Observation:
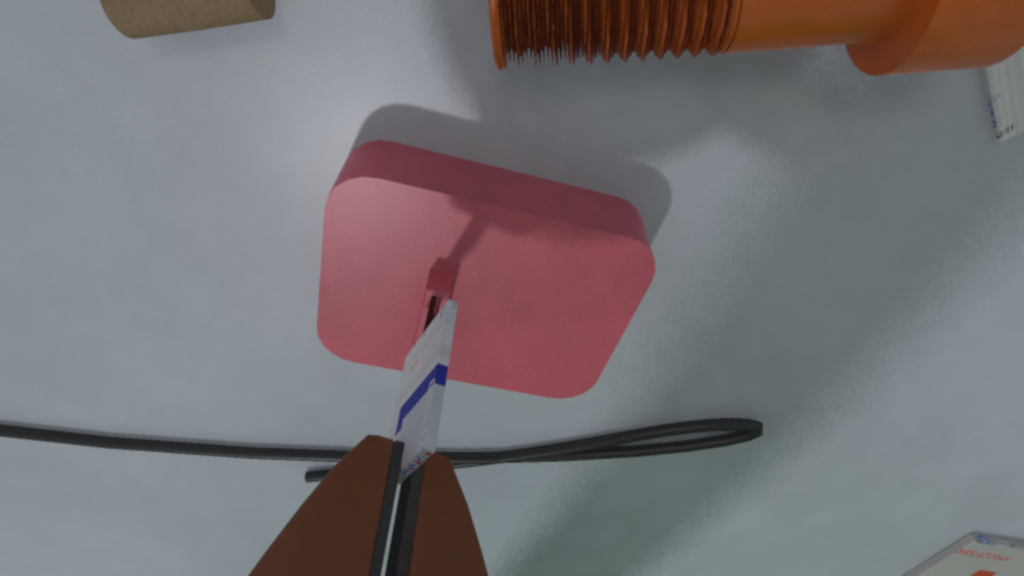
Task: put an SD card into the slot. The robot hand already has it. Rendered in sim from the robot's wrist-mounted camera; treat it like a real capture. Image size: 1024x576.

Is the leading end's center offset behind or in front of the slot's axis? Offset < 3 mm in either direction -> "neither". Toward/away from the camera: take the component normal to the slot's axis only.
in front
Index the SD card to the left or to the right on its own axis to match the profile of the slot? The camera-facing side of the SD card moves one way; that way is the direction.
left
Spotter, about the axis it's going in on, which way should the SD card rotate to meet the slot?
Counterclockwise
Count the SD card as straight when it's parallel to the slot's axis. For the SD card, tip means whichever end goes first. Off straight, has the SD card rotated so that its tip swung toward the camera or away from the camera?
Toward the camera
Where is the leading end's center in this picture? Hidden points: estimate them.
[430, 330]
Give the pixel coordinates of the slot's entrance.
[428, 332]
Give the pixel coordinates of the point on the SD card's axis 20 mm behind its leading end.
[415, 414]
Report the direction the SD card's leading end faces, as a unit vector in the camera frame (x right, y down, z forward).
[0.05, -0.75, 0.66]
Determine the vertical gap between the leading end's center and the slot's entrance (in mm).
12.8
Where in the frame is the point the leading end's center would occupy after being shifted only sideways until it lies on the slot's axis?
[421, 371]
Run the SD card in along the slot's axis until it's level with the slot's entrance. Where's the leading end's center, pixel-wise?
[437, 292]
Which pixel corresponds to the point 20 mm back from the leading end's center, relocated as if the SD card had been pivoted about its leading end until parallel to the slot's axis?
[417, 405]
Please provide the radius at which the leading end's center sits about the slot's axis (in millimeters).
13.5
